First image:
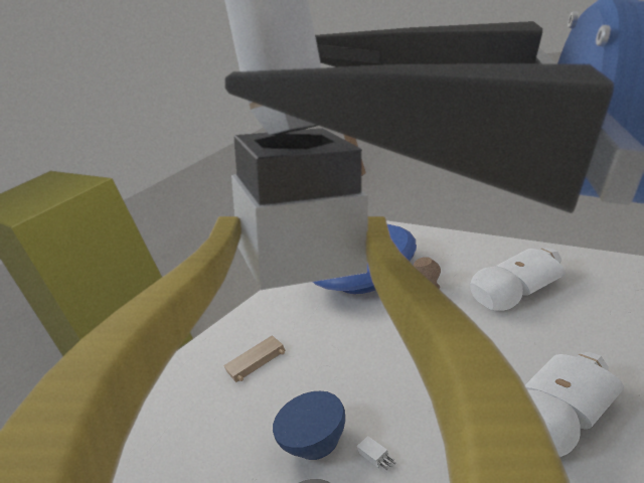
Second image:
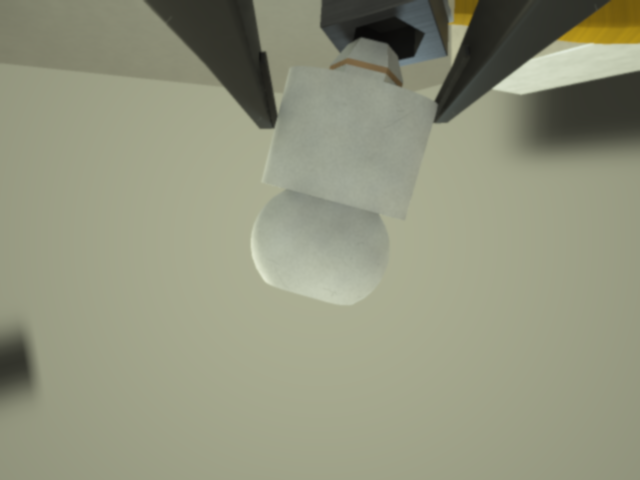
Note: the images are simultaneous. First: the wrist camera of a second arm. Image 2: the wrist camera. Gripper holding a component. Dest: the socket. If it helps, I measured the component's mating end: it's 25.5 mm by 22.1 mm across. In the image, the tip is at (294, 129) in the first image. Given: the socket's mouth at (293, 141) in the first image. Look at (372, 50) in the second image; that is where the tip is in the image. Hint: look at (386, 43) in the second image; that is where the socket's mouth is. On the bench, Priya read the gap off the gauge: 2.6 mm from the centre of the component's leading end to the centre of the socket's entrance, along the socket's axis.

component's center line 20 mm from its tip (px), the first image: (281, 65)
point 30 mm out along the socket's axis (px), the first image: (290, 37)
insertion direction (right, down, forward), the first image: [0.01, 0.93, 0.37]
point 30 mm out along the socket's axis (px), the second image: (382, 127)
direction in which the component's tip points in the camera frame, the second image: [0.26, -0.96, -0.10]
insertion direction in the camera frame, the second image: [0.06, -0.99, 0.12]
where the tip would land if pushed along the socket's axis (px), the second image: (373, 43)
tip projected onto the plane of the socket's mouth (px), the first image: (295, 138)
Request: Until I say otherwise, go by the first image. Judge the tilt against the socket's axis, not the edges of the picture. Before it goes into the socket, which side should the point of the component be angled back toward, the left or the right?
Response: It should be angled back toward the left.
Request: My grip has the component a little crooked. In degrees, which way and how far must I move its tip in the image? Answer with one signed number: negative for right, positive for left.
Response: 10°
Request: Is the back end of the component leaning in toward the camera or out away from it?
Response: away
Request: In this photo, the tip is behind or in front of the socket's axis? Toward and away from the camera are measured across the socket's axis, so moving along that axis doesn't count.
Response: behind
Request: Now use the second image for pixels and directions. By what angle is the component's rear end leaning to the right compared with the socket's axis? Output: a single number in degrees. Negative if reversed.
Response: -13
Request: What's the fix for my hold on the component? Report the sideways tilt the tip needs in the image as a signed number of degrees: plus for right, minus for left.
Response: -13°
